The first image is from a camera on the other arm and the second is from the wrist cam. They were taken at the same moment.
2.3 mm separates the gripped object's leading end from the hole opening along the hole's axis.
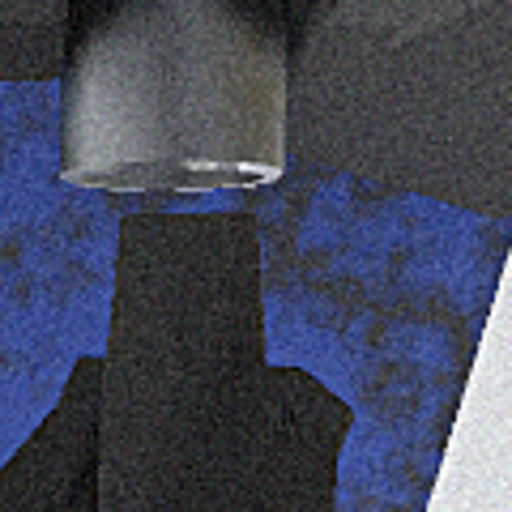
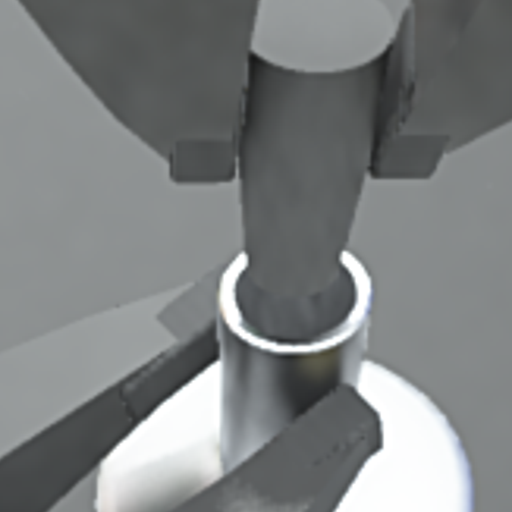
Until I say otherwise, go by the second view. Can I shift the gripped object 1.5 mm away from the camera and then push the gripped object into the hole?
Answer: Not yet. That move goes the wrong way. Swing the gripped object's back end 2.7° towards the camera, pivoting on its leading end. Move the gripped object 1.5 mm towards the camera. Then slide it straight in.

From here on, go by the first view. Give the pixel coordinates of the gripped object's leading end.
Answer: [188, 214]

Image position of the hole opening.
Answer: [170, 179]

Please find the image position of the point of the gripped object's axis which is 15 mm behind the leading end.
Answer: [184, 425]

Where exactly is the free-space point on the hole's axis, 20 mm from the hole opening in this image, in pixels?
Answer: [163, 463]

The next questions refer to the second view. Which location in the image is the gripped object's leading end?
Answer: [292, 263]

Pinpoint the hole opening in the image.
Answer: [295, 291]

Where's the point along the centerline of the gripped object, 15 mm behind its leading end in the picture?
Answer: [305, 132]

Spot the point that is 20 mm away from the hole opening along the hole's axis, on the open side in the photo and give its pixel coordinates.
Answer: [305, 123]

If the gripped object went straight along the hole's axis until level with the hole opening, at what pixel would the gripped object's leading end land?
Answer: [291, 280]

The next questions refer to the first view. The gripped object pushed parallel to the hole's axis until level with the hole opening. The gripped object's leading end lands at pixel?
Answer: [189, 180]

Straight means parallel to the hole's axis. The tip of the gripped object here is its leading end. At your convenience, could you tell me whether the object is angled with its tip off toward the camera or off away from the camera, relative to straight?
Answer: Toward

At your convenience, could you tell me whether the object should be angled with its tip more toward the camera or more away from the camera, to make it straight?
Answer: Away
